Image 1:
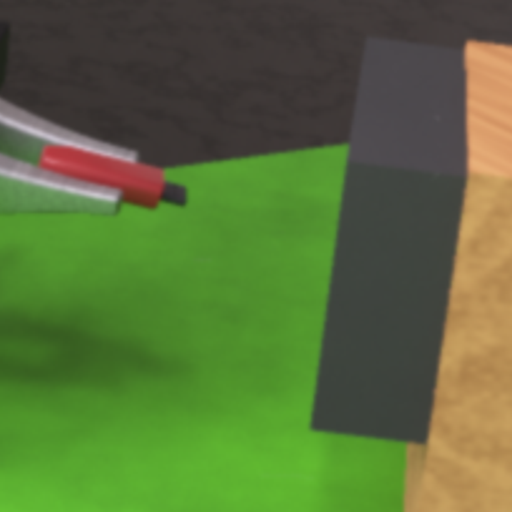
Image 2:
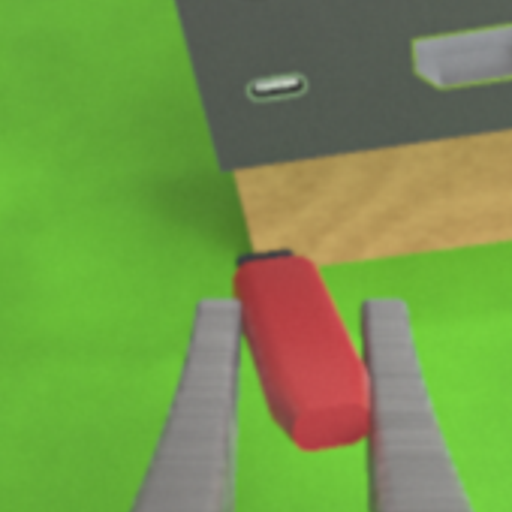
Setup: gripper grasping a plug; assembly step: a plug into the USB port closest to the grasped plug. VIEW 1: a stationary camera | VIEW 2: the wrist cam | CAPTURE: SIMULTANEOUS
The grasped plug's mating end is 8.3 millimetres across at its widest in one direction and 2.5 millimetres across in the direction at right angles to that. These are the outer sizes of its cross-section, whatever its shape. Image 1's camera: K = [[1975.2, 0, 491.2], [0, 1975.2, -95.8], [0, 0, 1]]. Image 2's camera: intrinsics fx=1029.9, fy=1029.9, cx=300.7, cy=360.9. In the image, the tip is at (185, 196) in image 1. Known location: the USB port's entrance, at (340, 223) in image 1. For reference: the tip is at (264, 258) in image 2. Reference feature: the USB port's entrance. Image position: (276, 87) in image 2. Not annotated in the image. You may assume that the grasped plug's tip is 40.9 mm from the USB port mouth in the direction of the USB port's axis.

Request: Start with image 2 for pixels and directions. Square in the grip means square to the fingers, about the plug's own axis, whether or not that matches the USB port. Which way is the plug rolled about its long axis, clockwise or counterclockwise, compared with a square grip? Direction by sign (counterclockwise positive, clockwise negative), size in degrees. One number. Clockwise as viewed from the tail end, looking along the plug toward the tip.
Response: 1.4
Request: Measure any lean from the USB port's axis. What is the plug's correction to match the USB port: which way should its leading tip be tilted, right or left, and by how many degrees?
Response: Right, 10.6 degrees
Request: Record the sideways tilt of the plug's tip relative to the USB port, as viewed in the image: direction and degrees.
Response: Left, 10.6°
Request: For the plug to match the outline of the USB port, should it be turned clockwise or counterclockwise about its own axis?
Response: Counterclockwise
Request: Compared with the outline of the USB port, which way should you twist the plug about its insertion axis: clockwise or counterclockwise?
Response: Twist it counterclockwise.
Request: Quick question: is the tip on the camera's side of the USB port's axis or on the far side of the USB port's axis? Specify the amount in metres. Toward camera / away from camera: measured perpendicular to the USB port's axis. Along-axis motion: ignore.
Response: 0.0006 m to the camera's side
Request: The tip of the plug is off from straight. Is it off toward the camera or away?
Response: away
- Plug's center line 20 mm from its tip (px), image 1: (111, 177)
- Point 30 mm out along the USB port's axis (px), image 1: (225, 209)
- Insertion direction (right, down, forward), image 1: [0.99, 0.14, 0.05]
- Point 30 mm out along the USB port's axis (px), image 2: (281, 208)
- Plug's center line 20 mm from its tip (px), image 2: (295, 336)
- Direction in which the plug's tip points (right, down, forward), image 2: [-0.22, -0.56, 0.80]
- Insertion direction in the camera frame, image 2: [-0.04, -0.76, 0.65]
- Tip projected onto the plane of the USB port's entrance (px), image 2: (261, 85)
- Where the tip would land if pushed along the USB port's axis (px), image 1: (341, 217)
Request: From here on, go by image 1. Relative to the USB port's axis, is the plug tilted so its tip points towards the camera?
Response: No
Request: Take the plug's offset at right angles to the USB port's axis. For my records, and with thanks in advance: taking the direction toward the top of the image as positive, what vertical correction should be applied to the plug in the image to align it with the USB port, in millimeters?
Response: -1.8 mm
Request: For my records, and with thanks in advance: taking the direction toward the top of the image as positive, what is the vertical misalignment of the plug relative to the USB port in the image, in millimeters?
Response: +1.8 mm
